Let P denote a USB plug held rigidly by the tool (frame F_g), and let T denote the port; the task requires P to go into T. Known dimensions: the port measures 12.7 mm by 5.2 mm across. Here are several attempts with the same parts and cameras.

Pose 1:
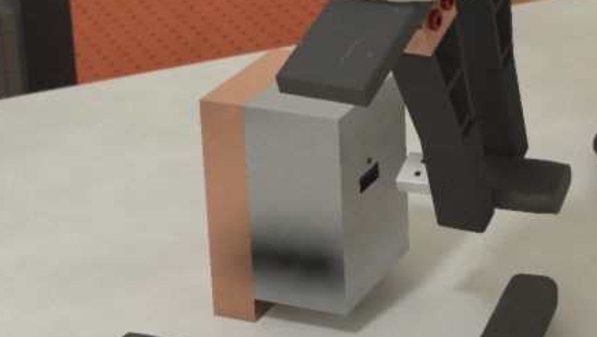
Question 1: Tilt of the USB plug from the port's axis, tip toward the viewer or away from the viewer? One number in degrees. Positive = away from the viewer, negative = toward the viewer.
-0.8
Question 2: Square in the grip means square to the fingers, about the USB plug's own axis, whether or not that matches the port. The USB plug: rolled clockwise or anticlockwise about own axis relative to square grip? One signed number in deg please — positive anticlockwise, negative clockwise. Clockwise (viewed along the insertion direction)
0.0
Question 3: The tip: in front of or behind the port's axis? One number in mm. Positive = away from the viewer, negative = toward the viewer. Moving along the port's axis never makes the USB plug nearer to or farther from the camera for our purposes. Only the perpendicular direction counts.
-3

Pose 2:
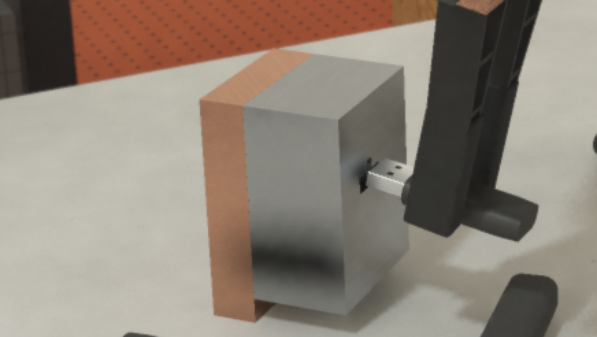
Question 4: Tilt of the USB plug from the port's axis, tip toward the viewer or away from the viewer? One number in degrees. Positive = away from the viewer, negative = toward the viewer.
-3.9
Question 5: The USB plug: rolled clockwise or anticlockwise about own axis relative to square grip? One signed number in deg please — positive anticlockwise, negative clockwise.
-3.5
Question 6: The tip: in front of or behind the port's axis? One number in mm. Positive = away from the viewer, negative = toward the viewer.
-1

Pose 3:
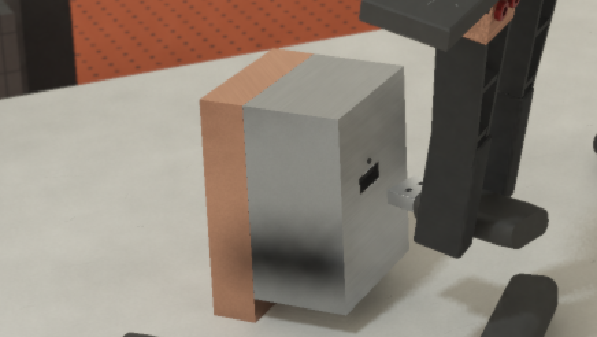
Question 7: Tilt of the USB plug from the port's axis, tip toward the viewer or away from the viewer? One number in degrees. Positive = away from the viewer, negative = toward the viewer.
17.6
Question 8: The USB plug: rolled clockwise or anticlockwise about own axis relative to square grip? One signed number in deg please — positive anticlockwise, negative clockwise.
-4.2
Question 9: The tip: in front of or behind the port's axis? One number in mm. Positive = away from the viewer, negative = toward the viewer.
-1

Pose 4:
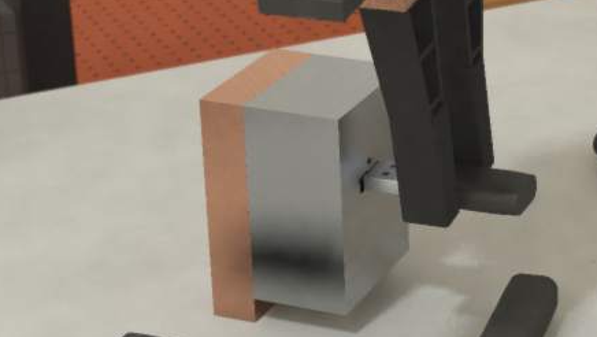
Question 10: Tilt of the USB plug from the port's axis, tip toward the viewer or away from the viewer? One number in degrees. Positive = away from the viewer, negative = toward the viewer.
0.7
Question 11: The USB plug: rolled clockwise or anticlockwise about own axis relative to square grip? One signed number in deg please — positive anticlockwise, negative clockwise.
-7.1
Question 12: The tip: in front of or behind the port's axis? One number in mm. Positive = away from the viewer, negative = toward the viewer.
1

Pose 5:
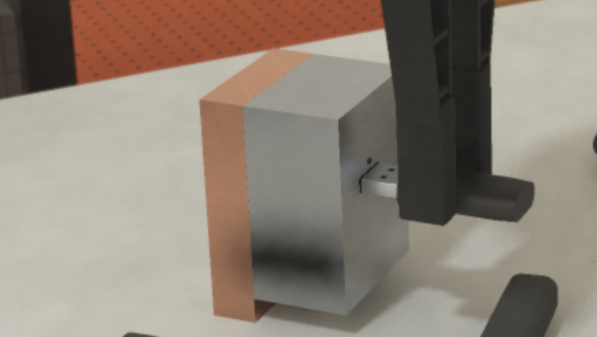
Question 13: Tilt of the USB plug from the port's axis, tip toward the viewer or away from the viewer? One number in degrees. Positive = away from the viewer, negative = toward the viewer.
0.0
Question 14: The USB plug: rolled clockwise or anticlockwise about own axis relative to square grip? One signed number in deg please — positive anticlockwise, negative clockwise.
0.0
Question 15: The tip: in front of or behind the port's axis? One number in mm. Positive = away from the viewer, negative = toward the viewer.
0
